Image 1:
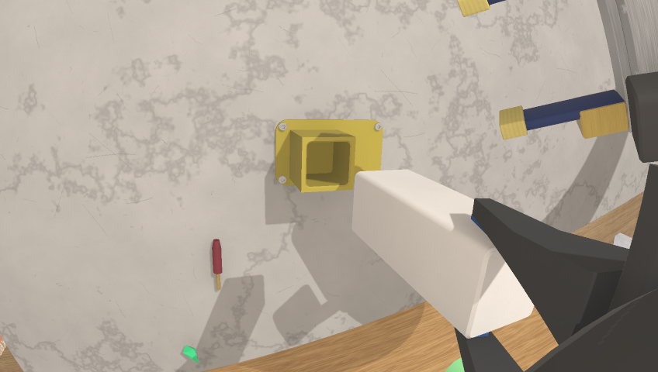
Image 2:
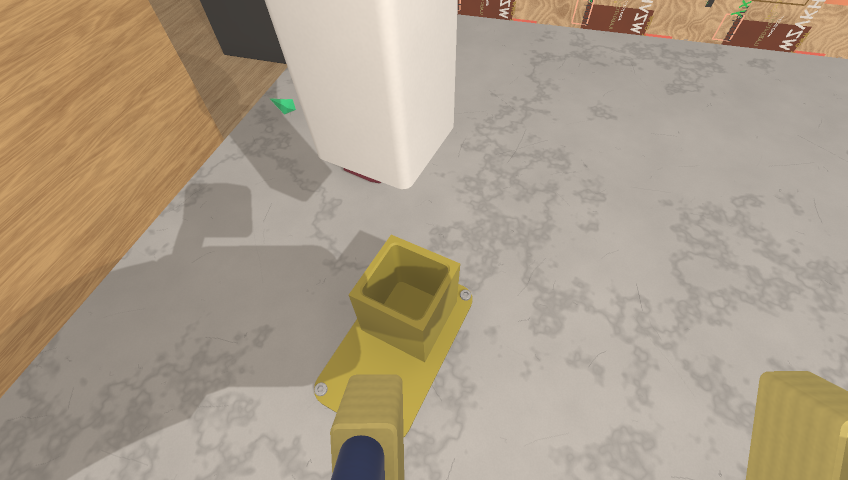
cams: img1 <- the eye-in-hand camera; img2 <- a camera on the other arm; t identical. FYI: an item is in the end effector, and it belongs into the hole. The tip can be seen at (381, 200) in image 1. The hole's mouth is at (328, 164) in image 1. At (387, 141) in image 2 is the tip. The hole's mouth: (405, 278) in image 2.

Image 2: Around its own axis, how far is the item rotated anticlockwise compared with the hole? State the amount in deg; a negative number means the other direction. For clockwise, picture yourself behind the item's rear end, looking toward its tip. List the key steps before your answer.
Across its tip, its midline runs from (347, 128) to (430, 156)
Matched to the hole, that would run from (347, 128) to (430, 156)
So it's rolled about 0°
Final answer: 0
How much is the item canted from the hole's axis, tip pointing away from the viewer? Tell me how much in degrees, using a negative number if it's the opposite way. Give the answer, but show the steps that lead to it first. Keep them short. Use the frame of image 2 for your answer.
If it were straight, the item would be seen about 50° from end-on
It's seen about 49° from end-on
Its rear end leans 50 - 49 = 1° toward the viewer, so its tip points away from the viewer
Final answer: 1
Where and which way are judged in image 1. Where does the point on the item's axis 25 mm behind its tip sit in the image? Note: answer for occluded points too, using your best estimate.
(405, 215)
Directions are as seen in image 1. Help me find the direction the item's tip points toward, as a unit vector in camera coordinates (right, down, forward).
[-0.33, -0.27, 0.91]
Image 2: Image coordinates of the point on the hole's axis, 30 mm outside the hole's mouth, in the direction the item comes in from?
(401, 244)
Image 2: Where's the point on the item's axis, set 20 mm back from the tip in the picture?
(379, 86)
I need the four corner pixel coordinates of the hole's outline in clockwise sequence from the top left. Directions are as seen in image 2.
(393, 242), (450, 266), (419, 320), (359, 291)
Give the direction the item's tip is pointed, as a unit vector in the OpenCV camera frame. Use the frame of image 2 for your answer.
[0.04, 0.56, 0.83]
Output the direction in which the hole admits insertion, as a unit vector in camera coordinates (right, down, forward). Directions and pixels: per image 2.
[0.02, 0.58, 0.81]
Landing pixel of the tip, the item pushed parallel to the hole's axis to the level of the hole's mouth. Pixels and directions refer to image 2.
(404, 280)
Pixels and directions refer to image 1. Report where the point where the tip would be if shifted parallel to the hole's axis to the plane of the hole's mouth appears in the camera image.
(330, 164)
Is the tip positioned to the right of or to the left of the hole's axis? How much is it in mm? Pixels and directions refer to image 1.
1.0 mm right
